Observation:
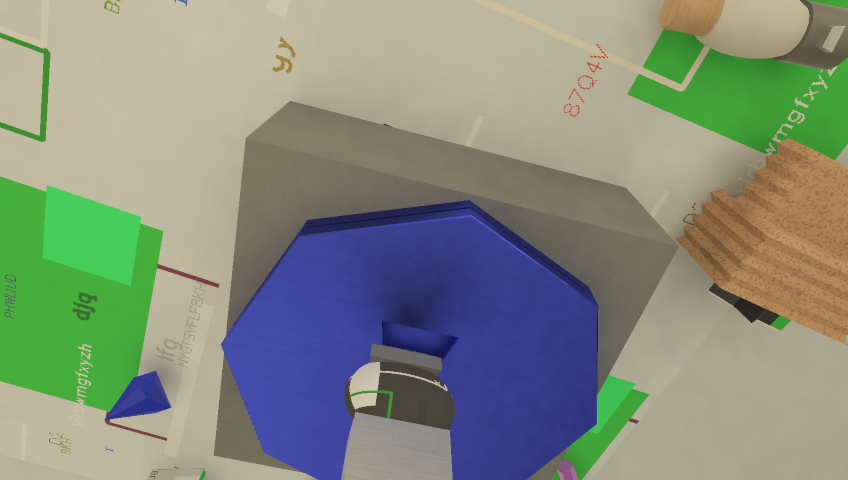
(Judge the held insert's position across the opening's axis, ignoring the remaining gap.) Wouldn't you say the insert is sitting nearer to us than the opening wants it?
Yes

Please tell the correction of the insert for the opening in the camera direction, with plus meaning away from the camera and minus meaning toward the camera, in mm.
+1 mm

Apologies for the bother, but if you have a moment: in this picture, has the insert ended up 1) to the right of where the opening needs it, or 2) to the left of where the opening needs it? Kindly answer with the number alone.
2

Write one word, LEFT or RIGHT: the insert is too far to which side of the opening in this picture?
LEFT
